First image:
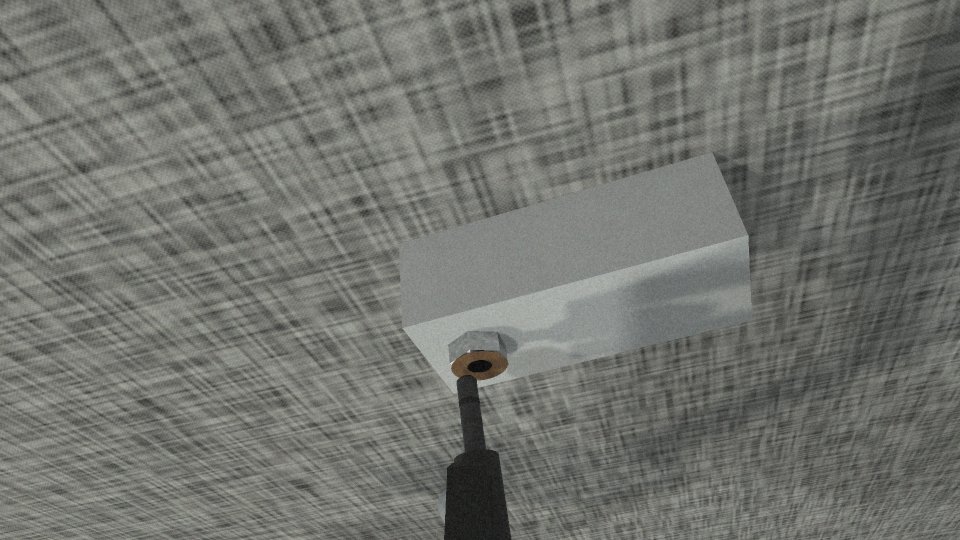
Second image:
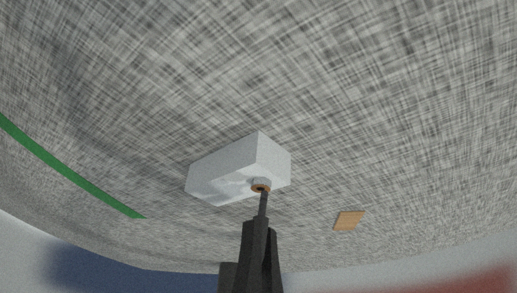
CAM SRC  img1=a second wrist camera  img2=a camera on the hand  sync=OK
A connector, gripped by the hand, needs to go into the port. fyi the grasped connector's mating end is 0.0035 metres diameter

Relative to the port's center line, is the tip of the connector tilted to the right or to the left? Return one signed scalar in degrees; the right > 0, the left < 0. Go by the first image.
-1
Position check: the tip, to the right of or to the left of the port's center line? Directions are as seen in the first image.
Left
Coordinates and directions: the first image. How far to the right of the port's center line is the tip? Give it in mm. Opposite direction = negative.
-2.5
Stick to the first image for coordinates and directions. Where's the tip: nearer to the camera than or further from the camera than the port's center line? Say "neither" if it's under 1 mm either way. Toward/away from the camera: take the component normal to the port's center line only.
neither
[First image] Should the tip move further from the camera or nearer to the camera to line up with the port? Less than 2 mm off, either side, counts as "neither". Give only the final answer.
neither
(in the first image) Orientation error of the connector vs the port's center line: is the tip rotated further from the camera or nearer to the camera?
Nearer
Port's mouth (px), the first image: [479, 366]
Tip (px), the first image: [466, 378]
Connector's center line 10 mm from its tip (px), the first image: [473, 433]
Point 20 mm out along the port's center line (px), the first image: [492, 478]
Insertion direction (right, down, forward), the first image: [-0.09, -0.78, 0.62]
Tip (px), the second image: [264, 191]
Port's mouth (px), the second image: [260, 188]
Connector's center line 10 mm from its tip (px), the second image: [262, 210]
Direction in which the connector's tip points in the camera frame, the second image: [0.13, -0.78, 0.61]
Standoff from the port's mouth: 1.9 mm
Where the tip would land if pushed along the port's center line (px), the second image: [265, 188]
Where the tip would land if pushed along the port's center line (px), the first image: [465, 368]
